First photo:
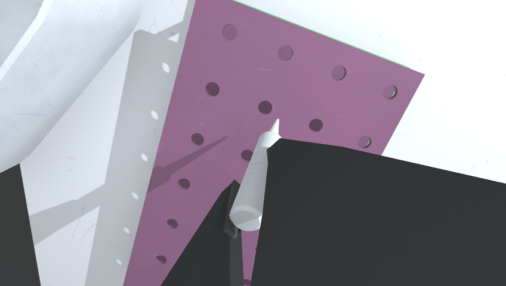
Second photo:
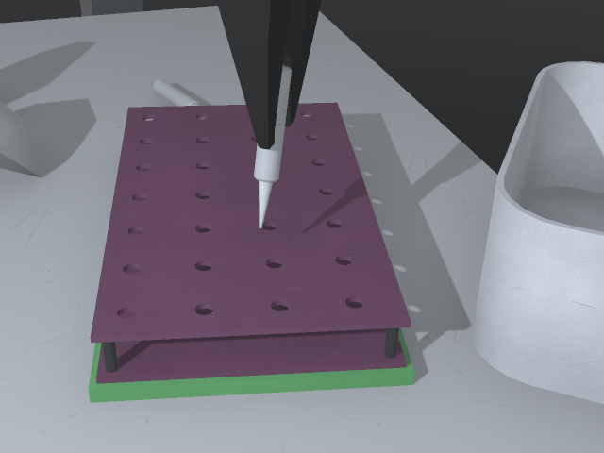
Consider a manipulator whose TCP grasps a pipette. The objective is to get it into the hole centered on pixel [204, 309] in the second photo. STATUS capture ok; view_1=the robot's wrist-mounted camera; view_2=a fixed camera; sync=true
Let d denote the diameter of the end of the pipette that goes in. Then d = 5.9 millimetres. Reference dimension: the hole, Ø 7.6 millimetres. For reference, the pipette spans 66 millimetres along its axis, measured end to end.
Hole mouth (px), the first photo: (338, 73)
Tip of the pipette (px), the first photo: (277, 119)
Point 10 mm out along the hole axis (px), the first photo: (344, 75)
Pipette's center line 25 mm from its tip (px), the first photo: (269, 146)
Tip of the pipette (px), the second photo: (260, 227)
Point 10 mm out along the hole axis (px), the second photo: (203, 288)
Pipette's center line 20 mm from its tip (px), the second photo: (265, 180)
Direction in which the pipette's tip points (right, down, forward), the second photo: [-0.12, 0.95, 0.28]
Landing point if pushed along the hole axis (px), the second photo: (260, 263)
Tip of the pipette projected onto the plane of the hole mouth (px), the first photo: (275, 111)
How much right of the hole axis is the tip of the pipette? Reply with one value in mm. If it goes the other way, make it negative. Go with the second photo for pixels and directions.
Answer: 23.2
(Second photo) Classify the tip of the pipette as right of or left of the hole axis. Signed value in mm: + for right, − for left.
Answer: 23.2
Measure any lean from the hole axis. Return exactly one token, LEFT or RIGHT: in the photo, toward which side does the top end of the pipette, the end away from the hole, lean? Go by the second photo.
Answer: RIGHT
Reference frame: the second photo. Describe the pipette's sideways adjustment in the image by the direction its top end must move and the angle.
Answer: Left, 7°
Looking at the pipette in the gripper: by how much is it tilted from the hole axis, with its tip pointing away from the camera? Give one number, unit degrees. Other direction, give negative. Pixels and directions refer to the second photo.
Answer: -15
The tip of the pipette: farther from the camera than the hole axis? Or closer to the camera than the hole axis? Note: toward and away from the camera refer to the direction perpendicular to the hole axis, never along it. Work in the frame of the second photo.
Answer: Farther
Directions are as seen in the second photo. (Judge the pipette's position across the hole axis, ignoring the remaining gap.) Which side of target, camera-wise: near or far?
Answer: Far.
